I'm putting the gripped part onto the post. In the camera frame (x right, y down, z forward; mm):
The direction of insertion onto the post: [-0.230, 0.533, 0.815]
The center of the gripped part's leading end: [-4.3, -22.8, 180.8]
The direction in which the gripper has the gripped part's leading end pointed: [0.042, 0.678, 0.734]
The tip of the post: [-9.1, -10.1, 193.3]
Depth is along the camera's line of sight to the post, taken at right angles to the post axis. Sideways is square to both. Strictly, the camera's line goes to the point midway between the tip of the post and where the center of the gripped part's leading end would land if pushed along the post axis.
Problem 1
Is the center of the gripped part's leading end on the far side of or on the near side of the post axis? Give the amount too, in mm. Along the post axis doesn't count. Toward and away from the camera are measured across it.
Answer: Far side, 3.8 mm
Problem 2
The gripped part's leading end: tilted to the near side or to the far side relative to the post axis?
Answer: Near side
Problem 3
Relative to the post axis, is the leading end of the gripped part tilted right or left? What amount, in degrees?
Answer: Right, 17°
